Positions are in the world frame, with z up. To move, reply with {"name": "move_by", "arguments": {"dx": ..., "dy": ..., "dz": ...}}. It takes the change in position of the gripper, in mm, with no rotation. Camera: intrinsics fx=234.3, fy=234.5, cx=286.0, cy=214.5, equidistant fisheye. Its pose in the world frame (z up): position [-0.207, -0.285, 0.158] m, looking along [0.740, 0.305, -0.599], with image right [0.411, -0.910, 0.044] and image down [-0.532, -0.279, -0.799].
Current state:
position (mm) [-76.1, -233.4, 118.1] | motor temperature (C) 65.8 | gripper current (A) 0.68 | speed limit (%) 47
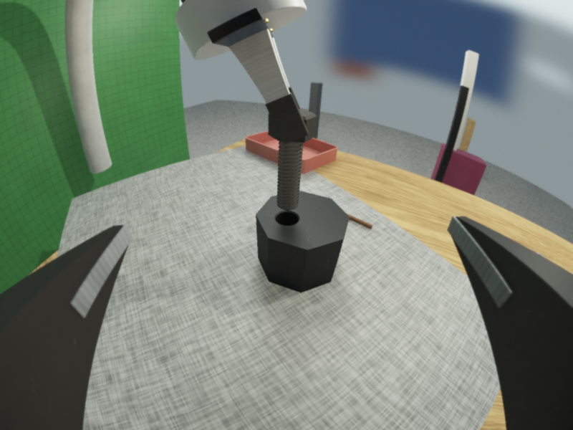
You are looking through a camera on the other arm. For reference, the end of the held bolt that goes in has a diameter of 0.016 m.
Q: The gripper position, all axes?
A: [-76.1, -233.4, 118.1]
